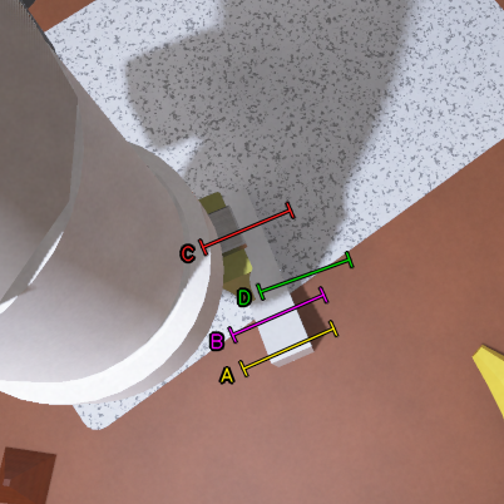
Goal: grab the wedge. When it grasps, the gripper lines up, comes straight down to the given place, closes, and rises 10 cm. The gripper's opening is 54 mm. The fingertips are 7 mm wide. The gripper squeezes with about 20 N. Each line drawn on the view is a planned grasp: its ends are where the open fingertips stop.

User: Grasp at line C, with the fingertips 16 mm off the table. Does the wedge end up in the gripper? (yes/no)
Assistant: no
